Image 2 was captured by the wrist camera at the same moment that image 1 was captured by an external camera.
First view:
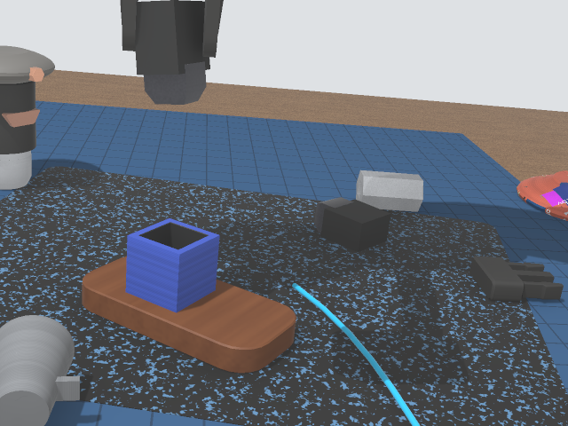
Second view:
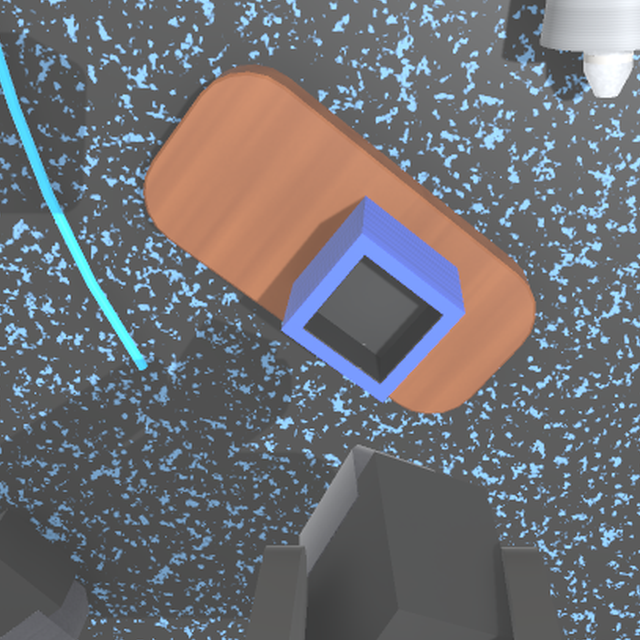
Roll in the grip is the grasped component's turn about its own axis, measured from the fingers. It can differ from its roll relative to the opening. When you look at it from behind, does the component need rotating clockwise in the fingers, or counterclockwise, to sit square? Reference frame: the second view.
counterclockwise
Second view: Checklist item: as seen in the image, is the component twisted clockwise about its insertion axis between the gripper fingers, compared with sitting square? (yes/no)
Yes
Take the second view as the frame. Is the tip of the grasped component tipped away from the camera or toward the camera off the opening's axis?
toward
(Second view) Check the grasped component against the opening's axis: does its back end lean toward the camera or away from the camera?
away
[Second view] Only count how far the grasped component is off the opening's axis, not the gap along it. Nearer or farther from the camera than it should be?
farther
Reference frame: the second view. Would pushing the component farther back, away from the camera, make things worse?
Yes
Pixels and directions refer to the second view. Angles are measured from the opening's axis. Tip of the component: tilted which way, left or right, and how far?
7.0° to the left
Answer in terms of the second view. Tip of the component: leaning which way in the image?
Left
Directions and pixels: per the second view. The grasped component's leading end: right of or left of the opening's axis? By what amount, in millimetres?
right, 1.5 mm
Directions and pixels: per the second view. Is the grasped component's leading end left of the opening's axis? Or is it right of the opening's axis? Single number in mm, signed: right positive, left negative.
1.5
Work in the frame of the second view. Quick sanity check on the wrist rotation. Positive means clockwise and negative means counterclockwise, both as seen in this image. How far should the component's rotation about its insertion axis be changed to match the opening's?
12.0°
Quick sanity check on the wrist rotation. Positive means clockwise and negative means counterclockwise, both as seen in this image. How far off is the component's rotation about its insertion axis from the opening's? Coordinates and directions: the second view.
-12.0°
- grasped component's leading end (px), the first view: (177, 102)
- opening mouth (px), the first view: (174, 235)
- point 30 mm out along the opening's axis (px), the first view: (178, 159)
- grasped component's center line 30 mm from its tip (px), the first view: (171, 16)
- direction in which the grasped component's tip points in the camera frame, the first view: [0.03, 0.97, 0.25]
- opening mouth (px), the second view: (372, 321)
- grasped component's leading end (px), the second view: (375, 485)
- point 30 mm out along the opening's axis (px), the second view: (368, 399)
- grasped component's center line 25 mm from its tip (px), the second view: (396, 628)
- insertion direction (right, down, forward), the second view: [0.00, -0.43, 0.90]
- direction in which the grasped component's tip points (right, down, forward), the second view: [-0.12, -0.54, 0.83]
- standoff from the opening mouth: 50.5 mm
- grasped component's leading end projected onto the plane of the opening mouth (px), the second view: (380, 333)
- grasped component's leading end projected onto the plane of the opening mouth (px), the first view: (170, 232)
